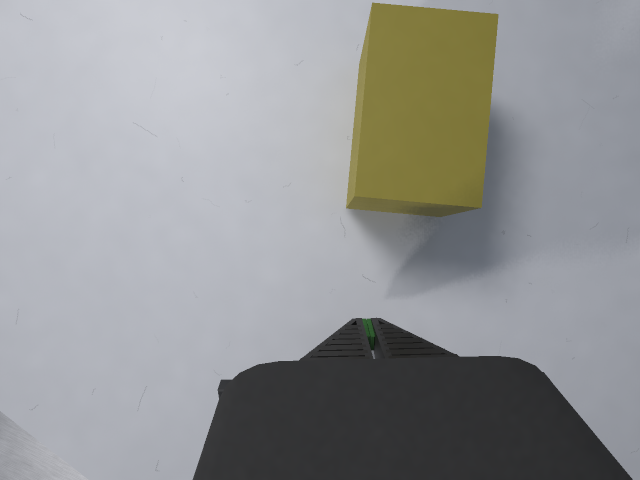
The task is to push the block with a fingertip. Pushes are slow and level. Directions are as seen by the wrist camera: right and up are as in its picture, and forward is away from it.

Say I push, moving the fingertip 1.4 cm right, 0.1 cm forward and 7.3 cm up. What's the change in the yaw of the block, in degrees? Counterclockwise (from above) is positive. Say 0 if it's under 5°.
0
